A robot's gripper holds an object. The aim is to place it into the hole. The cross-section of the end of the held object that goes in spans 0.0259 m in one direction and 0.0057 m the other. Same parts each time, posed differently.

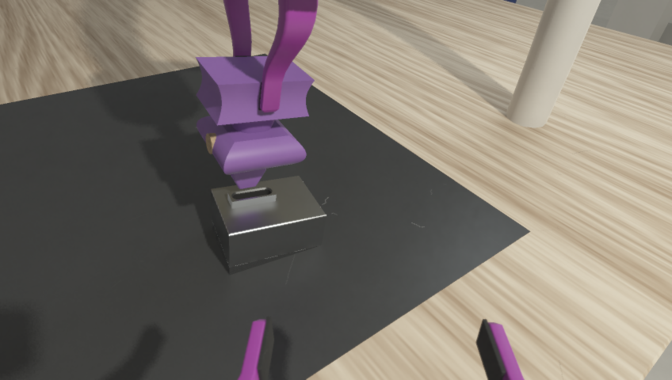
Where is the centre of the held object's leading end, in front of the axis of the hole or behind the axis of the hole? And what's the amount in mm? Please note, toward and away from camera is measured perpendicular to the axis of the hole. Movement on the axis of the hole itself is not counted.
behind, 2.6 mm

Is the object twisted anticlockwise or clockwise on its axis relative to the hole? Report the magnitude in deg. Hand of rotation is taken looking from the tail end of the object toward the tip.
anticlockwise, 5°
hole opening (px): (252,193)
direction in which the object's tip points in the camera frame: [-0.18, 0.80, 0.58]
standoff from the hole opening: 4.0 mm

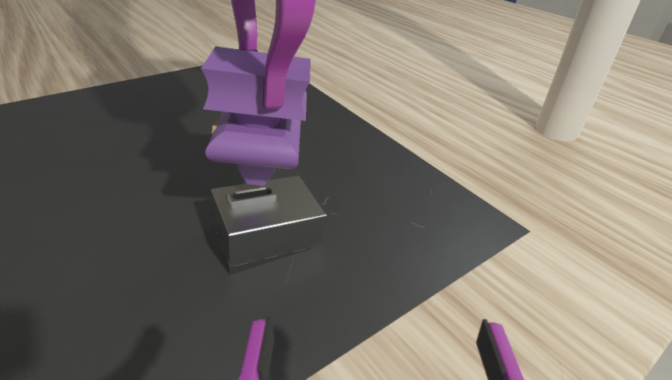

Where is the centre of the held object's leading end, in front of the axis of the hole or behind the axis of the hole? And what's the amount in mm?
behind, 0.6 mm

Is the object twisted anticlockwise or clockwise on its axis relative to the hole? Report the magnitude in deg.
clockwise, 24°
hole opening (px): (252,193)
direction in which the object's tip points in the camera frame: [-0.15, 0.80, 0.58]
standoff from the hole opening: 7.9 mm

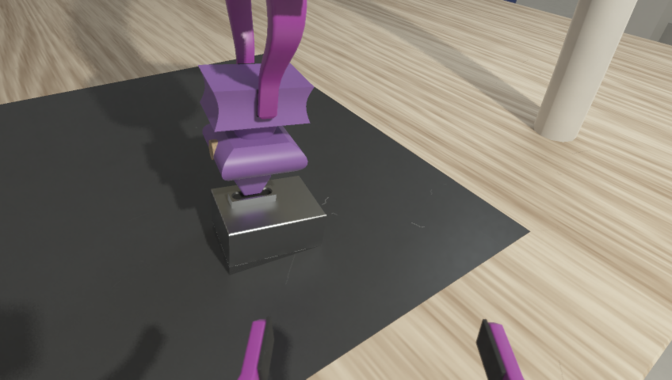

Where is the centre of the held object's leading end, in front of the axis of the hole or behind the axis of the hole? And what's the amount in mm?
0.0 mm

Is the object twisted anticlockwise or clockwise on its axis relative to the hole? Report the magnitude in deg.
0°
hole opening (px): (252,193)
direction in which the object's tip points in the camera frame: [-0.14, 0.80, 0.58]
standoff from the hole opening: 0.3 mm

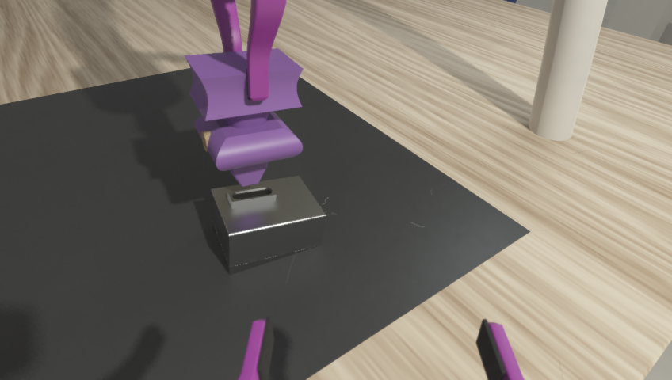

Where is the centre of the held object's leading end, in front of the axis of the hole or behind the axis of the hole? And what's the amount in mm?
behind, 1.3 mm

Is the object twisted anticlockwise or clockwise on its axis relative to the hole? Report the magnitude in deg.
anticlockwise, 2°
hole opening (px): (252,193)
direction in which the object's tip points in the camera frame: [-0.08, 0.81, 0.58]
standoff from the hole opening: 7.3 mm
